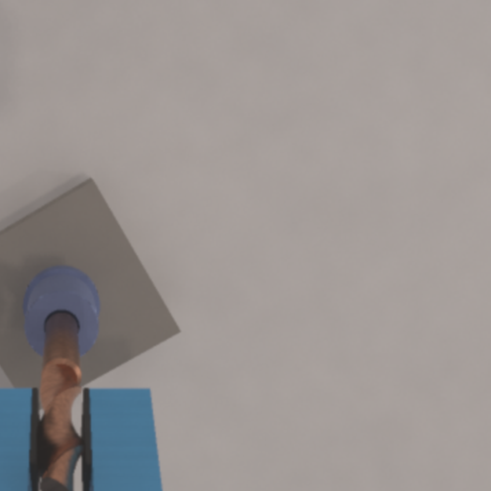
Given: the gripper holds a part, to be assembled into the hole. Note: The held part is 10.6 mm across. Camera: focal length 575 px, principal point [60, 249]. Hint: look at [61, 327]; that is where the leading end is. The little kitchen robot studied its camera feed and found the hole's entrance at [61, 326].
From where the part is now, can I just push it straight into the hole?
Yes. It's lined up and straight, so guide it straight in.
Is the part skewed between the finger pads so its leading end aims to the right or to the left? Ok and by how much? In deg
0°
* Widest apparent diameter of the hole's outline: 36 px
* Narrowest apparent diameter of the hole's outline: 35 px
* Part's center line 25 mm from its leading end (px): [61, 354]
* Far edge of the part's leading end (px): [61, 339]
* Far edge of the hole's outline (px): [61, 344]
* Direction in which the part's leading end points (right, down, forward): [0.00, -0.19, 0.98]
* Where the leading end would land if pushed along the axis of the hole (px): [61, 326]
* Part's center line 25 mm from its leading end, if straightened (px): [61, 354]
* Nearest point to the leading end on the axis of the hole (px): [61, 327]
